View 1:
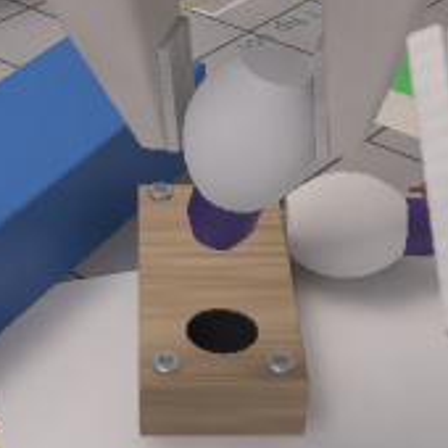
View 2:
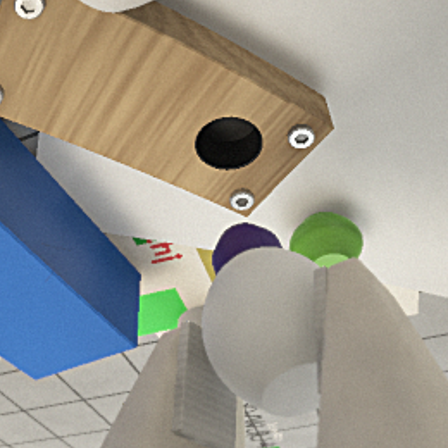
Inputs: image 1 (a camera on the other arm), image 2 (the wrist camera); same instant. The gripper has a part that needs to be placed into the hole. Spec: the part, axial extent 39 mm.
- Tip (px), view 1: [214, 235]
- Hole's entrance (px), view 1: [221, 330]
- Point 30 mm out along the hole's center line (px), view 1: [228, 211]
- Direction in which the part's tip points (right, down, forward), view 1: [-0.22, 0.72, 0.66]
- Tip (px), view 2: [241, 241]
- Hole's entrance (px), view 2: [228, 144]
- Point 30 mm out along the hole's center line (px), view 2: [235, 238]
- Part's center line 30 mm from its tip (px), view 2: [285, 350]
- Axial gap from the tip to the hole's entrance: 27 mm
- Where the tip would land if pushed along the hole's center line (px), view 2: [234, 158]
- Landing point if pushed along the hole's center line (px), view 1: [209, 341]

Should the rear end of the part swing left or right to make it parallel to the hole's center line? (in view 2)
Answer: Left

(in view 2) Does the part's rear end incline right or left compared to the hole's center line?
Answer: Right

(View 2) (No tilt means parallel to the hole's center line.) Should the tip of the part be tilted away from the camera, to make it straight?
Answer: No

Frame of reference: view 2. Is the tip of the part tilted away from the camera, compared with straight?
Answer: Yes

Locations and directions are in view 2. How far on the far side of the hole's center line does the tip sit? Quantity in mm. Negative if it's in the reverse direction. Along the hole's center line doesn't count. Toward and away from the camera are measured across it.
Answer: 4

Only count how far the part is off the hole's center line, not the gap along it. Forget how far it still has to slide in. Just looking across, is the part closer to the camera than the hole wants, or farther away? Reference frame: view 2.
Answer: farther away

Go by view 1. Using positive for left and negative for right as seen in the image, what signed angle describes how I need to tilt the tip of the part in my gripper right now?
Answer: -14°

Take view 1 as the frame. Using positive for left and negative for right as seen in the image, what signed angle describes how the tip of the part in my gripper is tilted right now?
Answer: 14°
